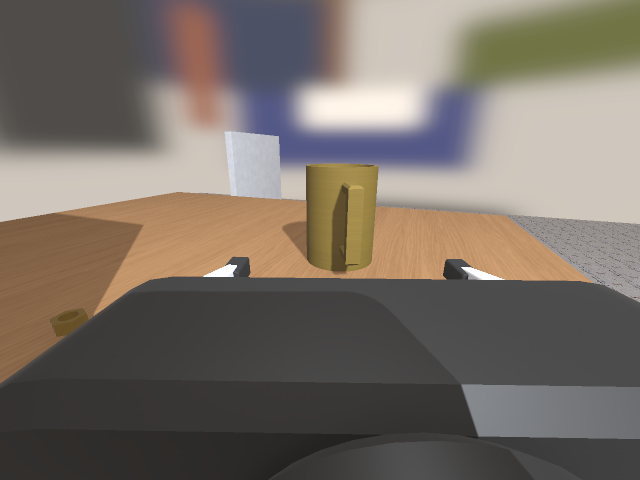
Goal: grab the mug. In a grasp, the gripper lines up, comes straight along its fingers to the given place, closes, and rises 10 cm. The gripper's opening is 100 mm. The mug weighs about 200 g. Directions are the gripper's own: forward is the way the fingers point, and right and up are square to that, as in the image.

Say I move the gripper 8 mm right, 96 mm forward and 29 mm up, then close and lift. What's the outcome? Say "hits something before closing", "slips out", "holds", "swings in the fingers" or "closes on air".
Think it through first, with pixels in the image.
Open fingertips: (287, 185) and (408, 186)
Their height above the table: 80 mm
Way in: clear.
The fingers overlap it by 22 mm from their tips.
Width at the pads: 12 mm
Once gripped, the pads press on it head-on.
Weight: about 200 g
Center of mass: (341, 221)
The pads can hold that.
Answer: holds

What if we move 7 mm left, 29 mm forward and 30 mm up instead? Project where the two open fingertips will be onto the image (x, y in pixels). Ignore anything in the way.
(248, 198) and (418, 199)

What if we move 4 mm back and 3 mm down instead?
(248, 274) and (445, 276)

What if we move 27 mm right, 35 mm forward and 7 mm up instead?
(305, 233) and (464, 235)

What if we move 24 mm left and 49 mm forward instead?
(234, 236) and (378, 237)
